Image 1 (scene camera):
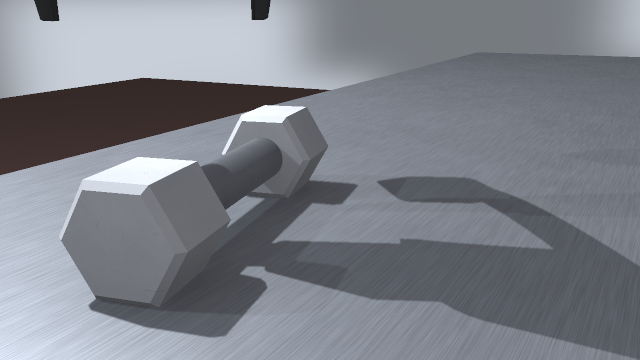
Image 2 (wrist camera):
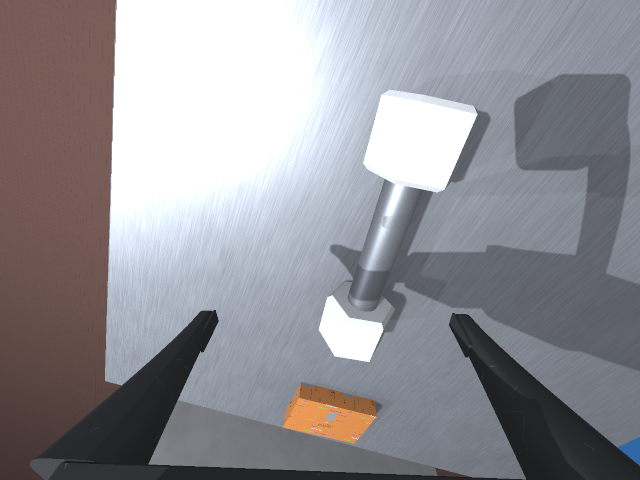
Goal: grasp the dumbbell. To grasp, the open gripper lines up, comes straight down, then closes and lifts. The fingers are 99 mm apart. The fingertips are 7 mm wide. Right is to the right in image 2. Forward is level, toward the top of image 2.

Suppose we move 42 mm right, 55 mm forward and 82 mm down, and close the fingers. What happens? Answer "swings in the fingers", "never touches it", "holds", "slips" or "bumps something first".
swings in the fingers

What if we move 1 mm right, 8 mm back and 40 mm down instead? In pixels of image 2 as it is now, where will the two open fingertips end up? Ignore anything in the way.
[248, 275] and [421, 276]

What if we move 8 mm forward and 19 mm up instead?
[192, 338] and [478, 343]
